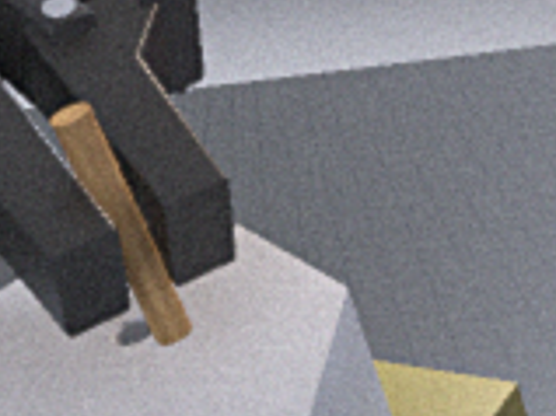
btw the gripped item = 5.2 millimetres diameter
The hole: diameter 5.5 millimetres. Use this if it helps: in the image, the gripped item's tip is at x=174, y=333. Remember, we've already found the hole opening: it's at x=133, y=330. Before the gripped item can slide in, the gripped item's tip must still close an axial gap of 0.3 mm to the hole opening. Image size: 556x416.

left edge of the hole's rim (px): x=114, y=338
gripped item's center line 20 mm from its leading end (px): x=113, y=205
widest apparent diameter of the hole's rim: 42 px
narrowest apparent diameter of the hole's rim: 21 px
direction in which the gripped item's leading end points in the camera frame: [0.36, 0.82, 0.45]
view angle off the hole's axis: 60°
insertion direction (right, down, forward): [0.32, 0.82, 0.48]
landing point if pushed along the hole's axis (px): x=174, y=335
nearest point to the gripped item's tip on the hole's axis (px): x=133, y=328
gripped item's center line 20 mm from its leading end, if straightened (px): x=120, y=204
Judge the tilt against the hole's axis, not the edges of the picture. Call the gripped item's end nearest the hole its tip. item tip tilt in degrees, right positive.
3
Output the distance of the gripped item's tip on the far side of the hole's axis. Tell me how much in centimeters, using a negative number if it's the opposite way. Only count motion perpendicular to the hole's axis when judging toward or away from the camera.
-0.5
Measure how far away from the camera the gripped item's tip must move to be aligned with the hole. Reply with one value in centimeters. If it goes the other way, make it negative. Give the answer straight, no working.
0.5
